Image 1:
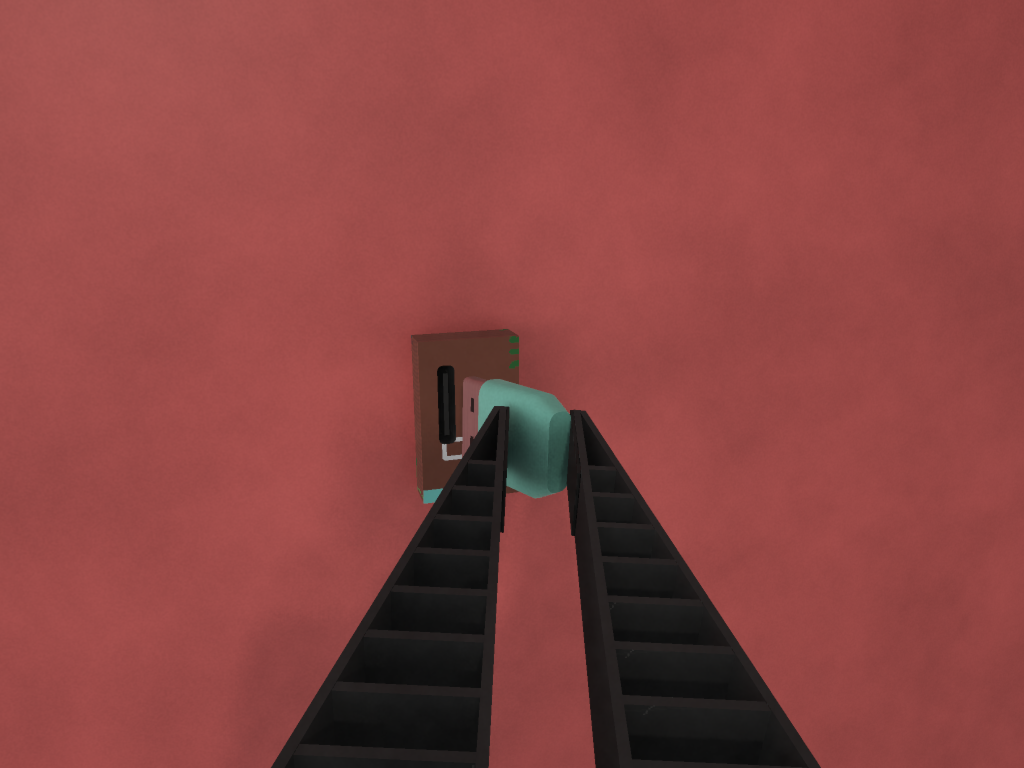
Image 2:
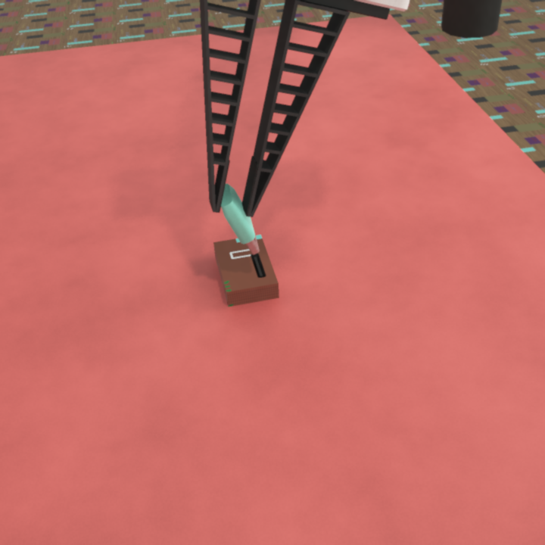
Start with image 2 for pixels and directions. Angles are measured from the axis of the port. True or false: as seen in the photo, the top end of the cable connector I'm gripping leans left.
True

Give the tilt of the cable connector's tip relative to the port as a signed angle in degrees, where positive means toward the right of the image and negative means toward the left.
+21°

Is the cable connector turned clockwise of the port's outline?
Yes.

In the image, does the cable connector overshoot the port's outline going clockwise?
Yes.

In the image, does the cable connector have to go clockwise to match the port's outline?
No.

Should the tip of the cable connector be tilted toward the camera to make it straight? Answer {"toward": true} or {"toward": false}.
{"toward": true}

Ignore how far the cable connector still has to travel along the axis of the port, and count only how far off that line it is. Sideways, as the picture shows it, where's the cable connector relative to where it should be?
Too far left

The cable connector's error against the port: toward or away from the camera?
Toward

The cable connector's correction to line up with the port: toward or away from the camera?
Away

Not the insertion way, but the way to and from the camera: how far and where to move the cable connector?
1.6 mm farther from the camera
